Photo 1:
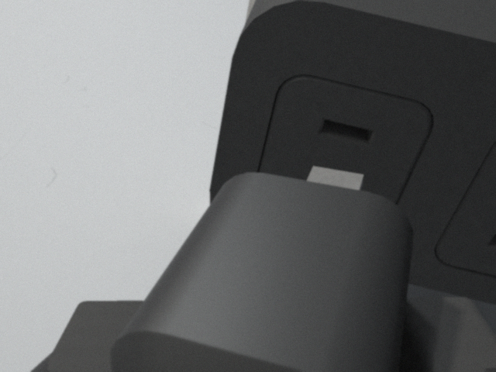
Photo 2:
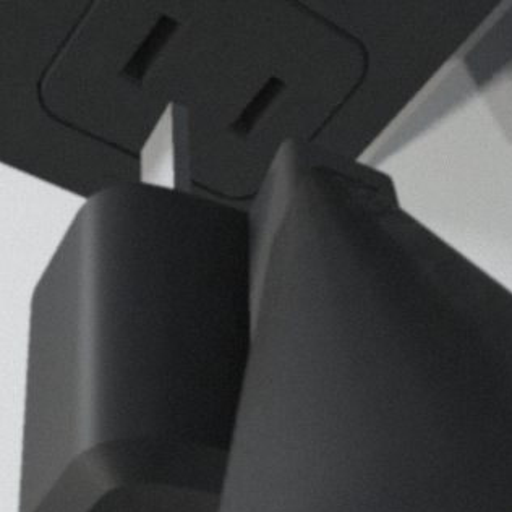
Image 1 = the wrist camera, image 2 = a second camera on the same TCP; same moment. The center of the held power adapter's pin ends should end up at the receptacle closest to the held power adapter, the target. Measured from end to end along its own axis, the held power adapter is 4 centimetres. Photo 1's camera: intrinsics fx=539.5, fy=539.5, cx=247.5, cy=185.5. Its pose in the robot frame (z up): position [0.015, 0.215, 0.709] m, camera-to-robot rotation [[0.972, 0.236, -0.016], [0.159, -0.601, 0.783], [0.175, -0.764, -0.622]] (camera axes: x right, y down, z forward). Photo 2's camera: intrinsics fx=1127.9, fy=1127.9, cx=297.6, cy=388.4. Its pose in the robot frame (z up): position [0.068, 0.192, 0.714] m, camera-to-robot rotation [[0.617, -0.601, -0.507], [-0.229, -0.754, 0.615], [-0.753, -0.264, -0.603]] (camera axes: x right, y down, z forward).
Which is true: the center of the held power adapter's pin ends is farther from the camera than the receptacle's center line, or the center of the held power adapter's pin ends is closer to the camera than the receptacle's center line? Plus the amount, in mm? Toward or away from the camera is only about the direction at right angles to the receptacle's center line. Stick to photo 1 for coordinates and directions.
0.1 mm closer
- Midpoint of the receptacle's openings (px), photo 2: (207, 80)
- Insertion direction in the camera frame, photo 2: [-0.23, -0.75, 0.62]
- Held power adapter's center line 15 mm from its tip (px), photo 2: (239, 282)
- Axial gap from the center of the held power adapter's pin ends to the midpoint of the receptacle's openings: 10.8 mm
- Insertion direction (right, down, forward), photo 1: [0.16, -0.60, 0.78]
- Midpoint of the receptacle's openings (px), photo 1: (334, 168)
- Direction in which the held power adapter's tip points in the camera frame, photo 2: [-0.08, -0.83, 0.55]
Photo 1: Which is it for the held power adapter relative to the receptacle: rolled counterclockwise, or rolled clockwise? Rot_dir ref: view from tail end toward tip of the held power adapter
Counterclockwise
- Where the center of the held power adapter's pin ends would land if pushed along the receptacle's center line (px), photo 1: (335, 168)
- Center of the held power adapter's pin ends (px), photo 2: (230, 149)
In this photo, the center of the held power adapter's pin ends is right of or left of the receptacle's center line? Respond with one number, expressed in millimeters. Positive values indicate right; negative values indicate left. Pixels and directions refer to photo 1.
0.2
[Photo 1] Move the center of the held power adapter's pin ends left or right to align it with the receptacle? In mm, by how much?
0.2 mm left
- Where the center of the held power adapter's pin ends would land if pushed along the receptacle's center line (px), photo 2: (208, 78)
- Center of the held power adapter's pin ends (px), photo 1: (333, 214)
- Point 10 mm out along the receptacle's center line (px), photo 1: (331, 211)
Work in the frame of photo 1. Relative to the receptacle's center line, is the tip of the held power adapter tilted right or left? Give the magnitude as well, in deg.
9° right
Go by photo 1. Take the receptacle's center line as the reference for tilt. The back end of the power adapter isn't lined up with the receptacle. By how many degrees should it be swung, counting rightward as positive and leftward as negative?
+9°
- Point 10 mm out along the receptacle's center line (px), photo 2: (228, 146)
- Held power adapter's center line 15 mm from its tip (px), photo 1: (307, 291)
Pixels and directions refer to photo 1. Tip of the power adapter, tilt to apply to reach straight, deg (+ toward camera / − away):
5°
